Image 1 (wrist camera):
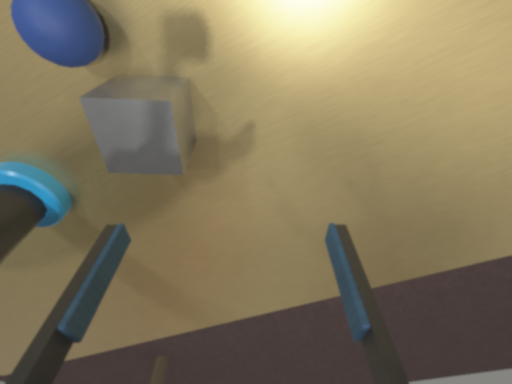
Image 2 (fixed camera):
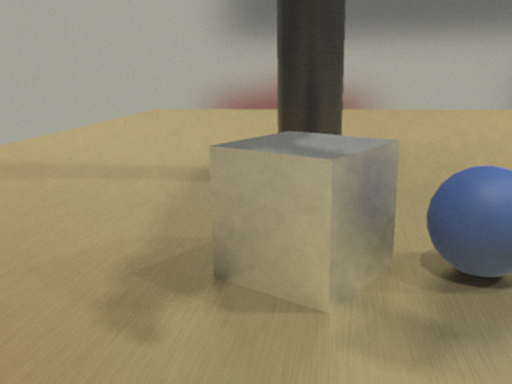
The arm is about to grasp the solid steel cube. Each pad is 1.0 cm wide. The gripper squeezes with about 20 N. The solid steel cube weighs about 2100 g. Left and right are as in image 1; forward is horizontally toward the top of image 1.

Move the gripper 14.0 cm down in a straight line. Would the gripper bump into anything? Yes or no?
No
